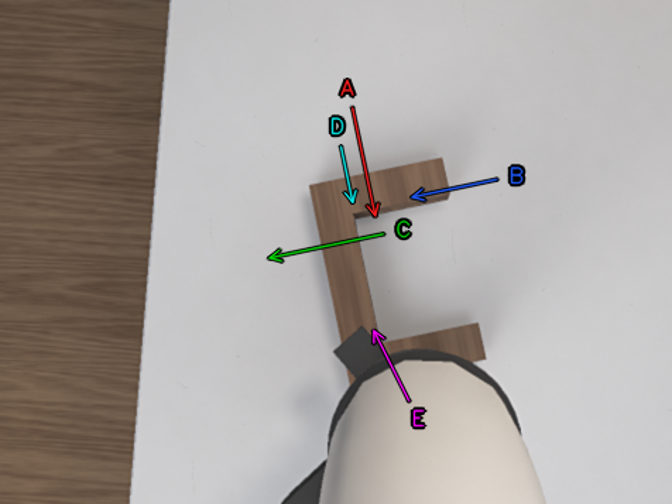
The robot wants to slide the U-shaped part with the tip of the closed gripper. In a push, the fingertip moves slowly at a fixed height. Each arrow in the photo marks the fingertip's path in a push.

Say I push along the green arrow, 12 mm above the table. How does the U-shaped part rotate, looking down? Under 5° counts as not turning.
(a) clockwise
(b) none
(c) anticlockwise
c

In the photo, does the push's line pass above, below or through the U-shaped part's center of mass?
Above it

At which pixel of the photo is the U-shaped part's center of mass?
(381, 276)

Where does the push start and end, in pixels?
From (383, 234) to (269, 257)
